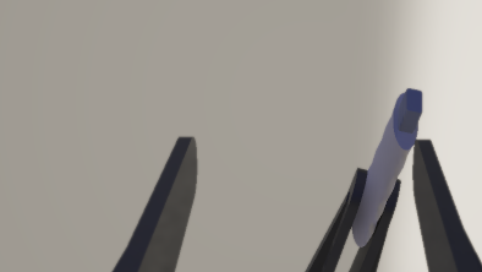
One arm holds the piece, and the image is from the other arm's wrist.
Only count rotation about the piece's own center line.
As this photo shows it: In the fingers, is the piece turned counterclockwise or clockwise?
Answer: Counterclockwise
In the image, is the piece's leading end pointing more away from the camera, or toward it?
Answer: Toward
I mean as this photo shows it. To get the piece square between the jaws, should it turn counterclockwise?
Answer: No
